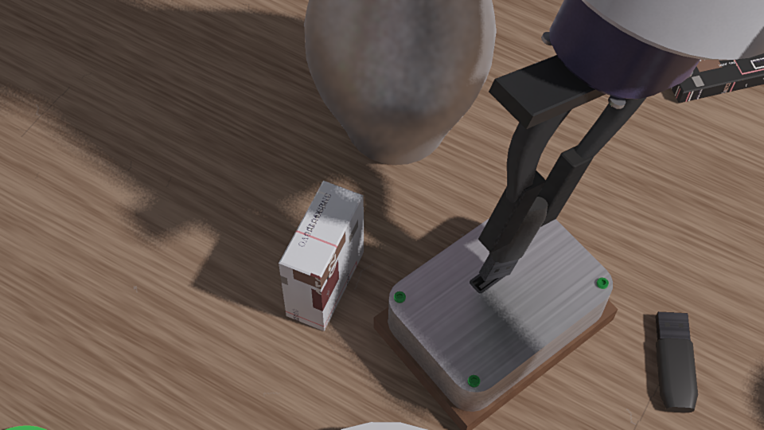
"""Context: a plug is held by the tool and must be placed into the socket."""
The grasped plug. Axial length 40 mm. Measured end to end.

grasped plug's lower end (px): [494, 273]
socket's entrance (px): [488, 277]
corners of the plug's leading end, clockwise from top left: [478, 272], [504, 265], [510, 275], [484, 281]
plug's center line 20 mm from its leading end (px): [513, 240]
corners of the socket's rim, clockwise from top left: [471, 282], [496, 264], [505, 273], [480, 291]
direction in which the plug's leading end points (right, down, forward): [-0.28, 0.64, 0.71]
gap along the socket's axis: 6.7 mm
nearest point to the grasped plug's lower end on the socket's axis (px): [490, 269]
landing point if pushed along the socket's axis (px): [492, 282]

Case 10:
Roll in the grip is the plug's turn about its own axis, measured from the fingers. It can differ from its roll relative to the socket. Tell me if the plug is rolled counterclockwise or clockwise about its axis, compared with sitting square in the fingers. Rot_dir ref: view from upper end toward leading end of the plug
clockwise

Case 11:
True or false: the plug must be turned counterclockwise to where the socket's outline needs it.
True

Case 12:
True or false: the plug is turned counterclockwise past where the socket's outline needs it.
False

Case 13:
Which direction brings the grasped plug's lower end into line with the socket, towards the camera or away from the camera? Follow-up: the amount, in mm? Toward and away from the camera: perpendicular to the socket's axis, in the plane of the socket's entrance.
1.4 mm away

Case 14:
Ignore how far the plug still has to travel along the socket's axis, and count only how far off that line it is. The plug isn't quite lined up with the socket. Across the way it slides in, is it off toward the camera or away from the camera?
toward

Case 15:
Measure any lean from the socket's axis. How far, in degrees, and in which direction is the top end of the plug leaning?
12° to the right

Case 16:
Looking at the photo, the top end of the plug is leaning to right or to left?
right

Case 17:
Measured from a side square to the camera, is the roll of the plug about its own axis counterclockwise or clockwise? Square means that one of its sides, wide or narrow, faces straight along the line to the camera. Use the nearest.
clockwise

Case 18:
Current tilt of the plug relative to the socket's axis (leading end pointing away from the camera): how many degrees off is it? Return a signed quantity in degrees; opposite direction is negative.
-14
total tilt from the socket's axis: 19°
